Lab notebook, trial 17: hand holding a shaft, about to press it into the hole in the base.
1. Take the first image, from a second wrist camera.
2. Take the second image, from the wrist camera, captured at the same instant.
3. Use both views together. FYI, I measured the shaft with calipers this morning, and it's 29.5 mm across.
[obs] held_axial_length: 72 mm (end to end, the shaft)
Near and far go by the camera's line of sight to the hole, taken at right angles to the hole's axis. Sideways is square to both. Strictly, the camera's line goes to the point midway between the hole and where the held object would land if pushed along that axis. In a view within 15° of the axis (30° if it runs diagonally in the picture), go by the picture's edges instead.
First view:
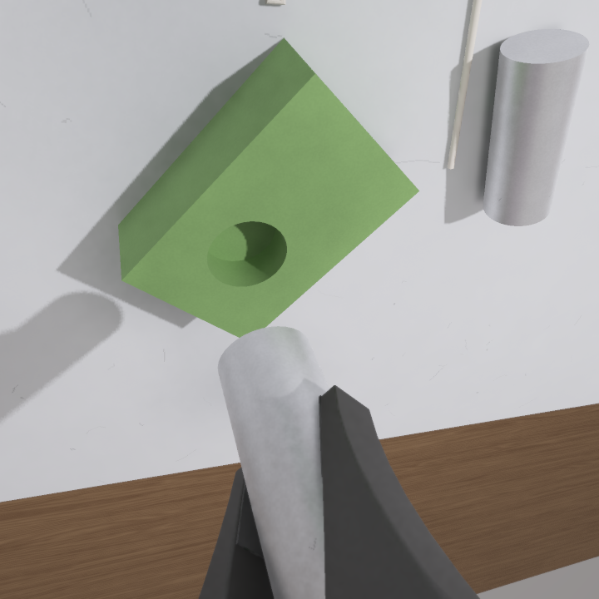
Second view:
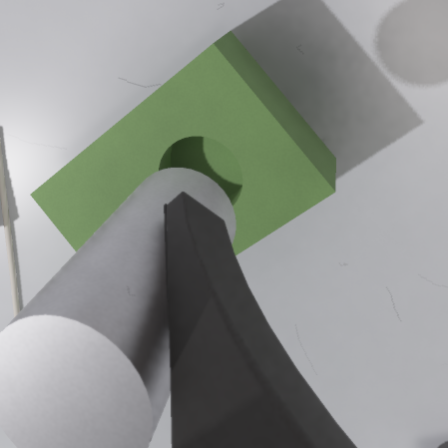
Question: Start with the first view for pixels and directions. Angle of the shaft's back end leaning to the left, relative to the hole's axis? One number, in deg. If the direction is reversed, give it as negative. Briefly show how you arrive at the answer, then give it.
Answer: Tip at [265, 359]
50 mm back along its center line: [318, 517]
If it were straight, that would be at [315, 516]
The difference has a component of 2.7 px to the right
At about 4.2 px/mm, that's 2.7 / 4.2 = 0.6 mm
Its back end leans asin(0.6 / 50) = 1° that way, so its tip points to the left
Answer: -1
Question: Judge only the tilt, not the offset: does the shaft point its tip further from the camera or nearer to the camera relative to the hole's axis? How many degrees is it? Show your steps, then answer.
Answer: Tip at [265, 359]
50 mm back along its center line: [318, 517]
If it were straight, that would be at [315, 516]
The difference has a component of 1.7 px further from the camera
At about 1.6 px/mm, that's 1.7 / 1.6 = 1.1 mm
Its back end leans asin(1.1 / 50) = 1° that way, so its tip points nearer to the camera
Answer: Nearer, 1 degree
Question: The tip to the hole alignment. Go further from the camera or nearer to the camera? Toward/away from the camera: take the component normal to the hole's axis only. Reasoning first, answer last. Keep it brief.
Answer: The first view: tip at [265, 359], hole at [247, 255]
The second view: tip at [182, 219], hole at [199, 177]
Let g be the gap along the axis, d the offset away from the first view's camera, and s the offset to the right in the first view
s ≈ -5.6 mm
In the first view it looks 31.9 mm out along the axis: 0.64 g + 0.77 d + 0.02 s = 31.9
In the second view it looks 12.2 mm out along the axis: 0.41 g - 0.73 d + 0.55 s = 12.2
Solving: g = 44.9 mm, d = 4.3 mm
Answer: Nearer
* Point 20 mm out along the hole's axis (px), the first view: [260, 291]
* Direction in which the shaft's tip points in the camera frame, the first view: [-0.30, -0.68, 0.67]
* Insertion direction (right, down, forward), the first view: [-0.29, -0.67, 0.69]
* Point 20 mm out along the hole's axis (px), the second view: [186, 199]
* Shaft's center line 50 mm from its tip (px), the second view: [115, 321]
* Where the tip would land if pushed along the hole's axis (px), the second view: [213, 164]
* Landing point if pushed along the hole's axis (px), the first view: [236, 269]
